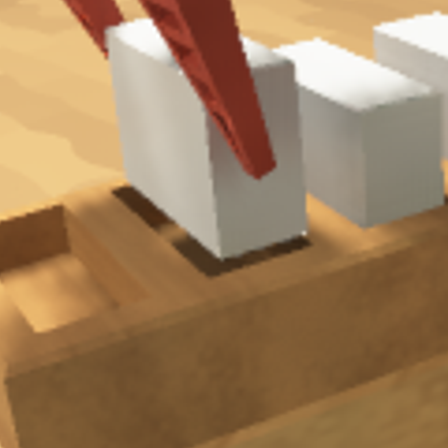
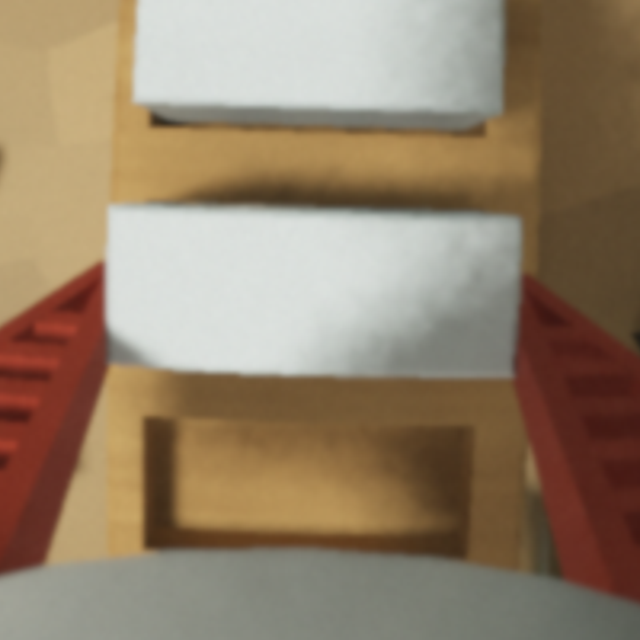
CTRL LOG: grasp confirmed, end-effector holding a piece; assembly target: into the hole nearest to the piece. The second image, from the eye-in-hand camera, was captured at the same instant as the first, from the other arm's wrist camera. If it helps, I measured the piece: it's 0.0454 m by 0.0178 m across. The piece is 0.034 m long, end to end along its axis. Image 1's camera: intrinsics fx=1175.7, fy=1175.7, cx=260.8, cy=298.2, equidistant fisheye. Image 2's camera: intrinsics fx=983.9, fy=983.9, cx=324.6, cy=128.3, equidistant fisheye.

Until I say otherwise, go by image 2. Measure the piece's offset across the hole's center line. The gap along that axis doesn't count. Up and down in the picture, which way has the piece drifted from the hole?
Up
